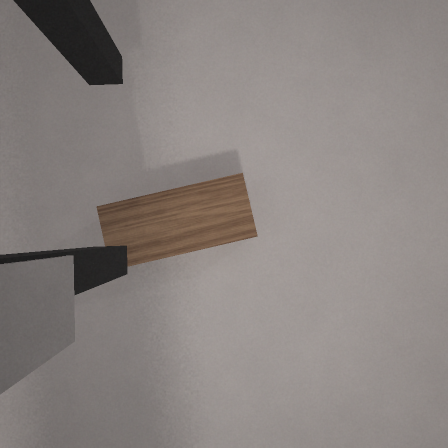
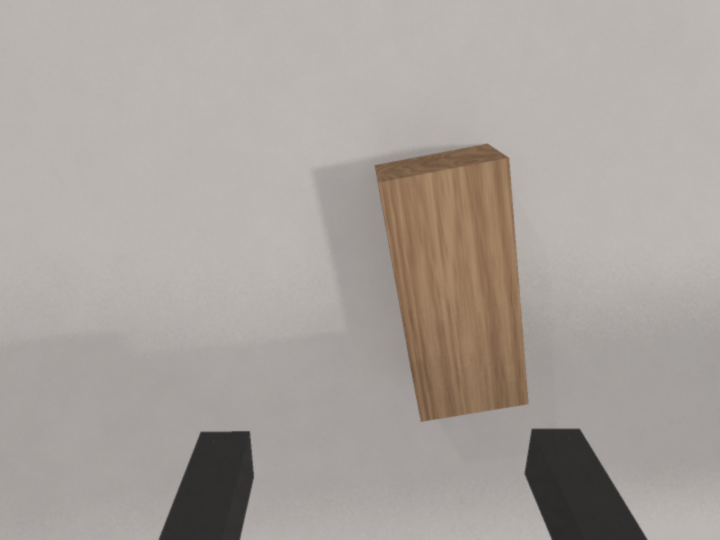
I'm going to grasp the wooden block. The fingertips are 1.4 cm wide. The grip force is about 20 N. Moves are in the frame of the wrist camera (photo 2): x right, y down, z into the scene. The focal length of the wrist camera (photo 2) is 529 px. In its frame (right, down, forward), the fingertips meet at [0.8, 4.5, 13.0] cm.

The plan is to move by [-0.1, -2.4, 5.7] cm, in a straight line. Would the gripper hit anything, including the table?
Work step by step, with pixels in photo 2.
Path of the gripper's tip: [390, 453] to [378, 330]
Height above the table: 6.1 cm to 0.0 cm
After 3.8 cm, a finger hits the wooden block at [492, 347].
Answer: Yes

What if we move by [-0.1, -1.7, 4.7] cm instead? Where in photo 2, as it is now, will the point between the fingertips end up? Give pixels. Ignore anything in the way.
[380, 353]

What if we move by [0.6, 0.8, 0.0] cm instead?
[416, 485]

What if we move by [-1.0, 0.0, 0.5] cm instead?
[352, 445]

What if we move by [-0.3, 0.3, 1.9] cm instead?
[377, 438]
